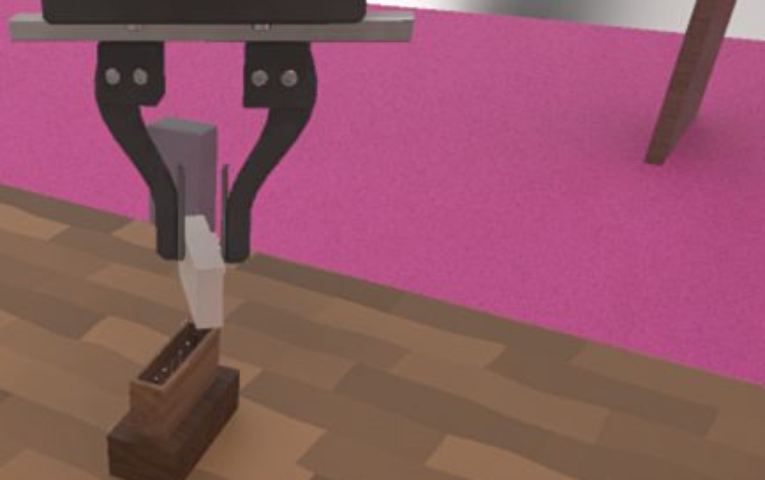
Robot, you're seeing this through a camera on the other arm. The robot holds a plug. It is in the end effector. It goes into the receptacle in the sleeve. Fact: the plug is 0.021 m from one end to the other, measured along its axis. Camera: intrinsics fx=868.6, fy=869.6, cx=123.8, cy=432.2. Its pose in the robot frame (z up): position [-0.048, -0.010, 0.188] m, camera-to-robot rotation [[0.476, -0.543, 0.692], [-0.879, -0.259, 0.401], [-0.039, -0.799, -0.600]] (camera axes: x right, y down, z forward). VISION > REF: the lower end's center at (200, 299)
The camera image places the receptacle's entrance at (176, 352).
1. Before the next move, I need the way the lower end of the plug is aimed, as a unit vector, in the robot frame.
[0.00, -0.01, -1.00]
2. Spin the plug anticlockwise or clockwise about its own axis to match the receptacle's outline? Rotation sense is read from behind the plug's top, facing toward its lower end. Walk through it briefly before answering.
Across its lower end, its midline runs from (187, 300) to (212, 298)
Matched to the receptacle, that would run from (188, 297) to (211, 302)
So it's rolled about 34° anticlockwise
So: clockwise
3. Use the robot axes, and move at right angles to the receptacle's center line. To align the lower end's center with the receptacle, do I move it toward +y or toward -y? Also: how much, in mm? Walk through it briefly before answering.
Move to the right ≈ -7.7 mm, along [0.42, -0.91, 0.00]
Move away from the viewer ≈ -13.7 mm, along [0.91, 0.42, 0.00]
y: -7.7 × -0.91 + -13.7 × 0.42 = 1.3 mm
So: +y, 1.3 mm
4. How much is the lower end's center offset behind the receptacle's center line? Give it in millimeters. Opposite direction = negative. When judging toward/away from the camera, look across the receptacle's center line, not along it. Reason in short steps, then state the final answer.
Lower end at (200, 299), receptacle at (176, 352)
Gap along the axis ≈ 12.0 mm
Pushed straight in, it lands at (199, 331)
Its miss has a component of 21.2 px away from the viewer
Scale that way ≈ 1.54 px/mm
Offset = 21.2 / 1.54 = 13.8 mm
So: 13.8
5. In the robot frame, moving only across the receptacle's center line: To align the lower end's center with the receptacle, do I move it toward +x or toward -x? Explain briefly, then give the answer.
Move to the right ≈ -7.7 mm, along [0.42, -0.91, 0.00]
Move away from the viewer ≈ -13.7 mm, along [0.91, 0.42, 0.00]
x: -7.7 × 0.42 + -13.7 × 0.91 = -15.7 mm
So: -x
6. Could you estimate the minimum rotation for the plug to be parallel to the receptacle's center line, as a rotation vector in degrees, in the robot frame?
[1, 0, 0]
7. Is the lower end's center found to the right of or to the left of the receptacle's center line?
right
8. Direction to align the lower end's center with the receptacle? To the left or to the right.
left
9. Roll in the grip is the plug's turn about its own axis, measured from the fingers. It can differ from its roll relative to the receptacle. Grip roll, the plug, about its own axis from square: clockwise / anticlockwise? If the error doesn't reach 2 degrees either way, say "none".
anticlockwise
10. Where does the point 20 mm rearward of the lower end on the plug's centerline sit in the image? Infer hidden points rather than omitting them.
(200, 243)
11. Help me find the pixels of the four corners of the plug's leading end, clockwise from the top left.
(179, 274), (203, 272), (223, 327), (196, 329)
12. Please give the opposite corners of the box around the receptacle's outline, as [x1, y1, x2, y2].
[136, 321, 213, 386]
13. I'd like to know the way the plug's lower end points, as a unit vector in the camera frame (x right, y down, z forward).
[0.05, 0.80, 0.59]
